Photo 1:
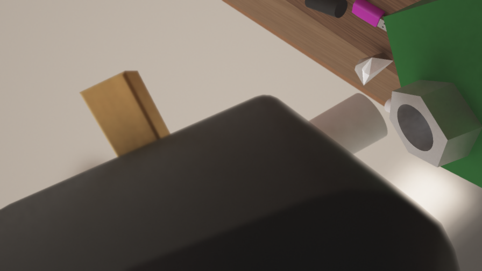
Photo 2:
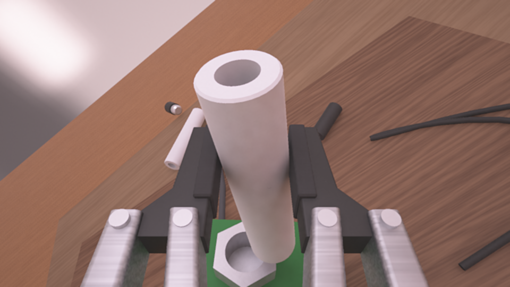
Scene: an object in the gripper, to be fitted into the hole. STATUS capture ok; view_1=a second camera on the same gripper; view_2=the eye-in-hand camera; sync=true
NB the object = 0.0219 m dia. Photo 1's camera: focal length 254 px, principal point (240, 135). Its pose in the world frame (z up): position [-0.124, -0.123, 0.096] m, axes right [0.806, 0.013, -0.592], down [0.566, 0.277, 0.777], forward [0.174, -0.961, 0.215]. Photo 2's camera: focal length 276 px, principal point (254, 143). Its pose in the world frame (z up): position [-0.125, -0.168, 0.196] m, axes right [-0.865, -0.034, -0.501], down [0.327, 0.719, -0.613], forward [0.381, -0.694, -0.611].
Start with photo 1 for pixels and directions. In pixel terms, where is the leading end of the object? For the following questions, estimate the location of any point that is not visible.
(369, 115)

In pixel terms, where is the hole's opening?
(413, 127)

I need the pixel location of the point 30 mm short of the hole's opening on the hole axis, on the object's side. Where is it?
(348, 153)

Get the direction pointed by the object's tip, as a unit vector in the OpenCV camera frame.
[0.85, -0.51, -0.11]

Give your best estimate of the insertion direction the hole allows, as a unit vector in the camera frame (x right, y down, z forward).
[0.92, -0.39, -0.10]

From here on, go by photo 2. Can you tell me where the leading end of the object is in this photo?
(272, 240)

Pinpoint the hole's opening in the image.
(245, 250)

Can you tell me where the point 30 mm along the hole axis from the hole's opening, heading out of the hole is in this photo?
(243, 224)

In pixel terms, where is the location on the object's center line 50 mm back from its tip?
(260, 181)

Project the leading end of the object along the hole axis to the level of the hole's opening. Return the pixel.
(271, 254)

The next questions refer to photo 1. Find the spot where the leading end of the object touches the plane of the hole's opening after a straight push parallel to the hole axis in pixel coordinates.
(408, 99)

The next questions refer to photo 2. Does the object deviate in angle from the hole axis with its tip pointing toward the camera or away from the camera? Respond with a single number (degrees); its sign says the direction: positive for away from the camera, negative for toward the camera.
1

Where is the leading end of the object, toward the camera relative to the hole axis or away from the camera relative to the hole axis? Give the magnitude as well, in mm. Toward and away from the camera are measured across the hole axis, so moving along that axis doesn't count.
toward, 1.5 mm

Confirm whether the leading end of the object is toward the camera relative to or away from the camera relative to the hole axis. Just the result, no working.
toward

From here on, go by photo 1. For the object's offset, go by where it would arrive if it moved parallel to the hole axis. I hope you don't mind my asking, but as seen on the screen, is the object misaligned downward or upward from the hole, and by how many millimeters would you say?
Upward, 12.0 mm

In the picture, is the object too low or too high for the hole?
It's too high in the picture.
